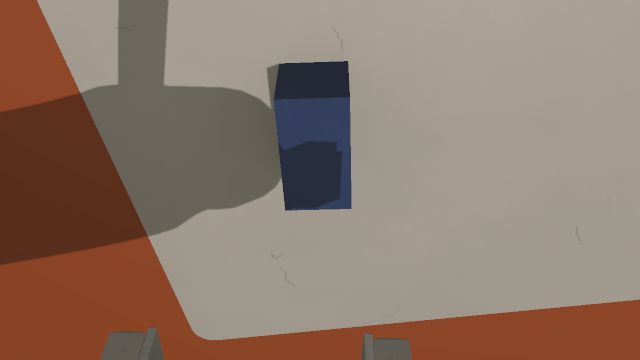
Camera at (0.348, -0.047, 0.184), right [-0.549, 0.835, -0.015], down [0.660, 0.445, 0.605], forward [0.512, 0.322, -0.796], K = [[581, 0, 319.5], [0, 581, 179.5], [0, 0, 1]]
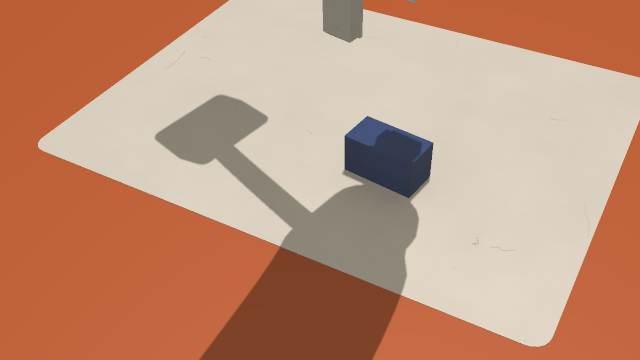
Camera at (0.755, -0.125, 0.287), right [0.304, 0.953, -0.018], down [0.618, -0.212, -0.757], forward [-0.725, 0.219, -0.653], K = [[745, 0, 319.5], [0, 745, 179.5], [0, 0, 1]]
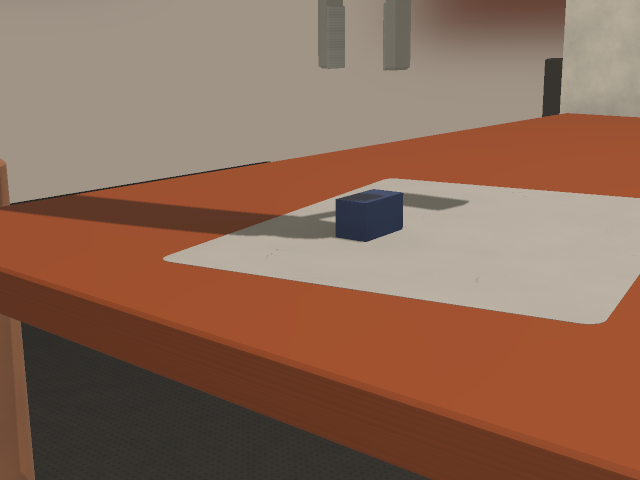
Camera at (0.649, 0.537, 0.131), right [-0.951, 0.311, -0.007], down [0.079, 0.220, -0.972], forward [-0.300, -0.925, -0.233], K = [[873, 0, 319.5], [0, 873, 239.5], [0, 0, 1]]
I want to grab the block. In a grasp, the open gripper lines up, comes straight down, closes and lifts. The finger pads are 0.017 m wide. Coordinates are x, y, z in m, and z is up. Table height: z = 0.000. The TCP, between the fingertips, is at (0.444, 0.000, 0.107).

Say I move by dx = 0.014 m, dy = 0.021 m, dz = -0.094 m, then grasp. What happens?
It's held firmly, and lifts cleanly.

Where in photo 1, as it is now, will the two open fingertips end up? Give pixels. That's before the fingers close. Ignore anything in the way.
(258, 177) and (374, 180)
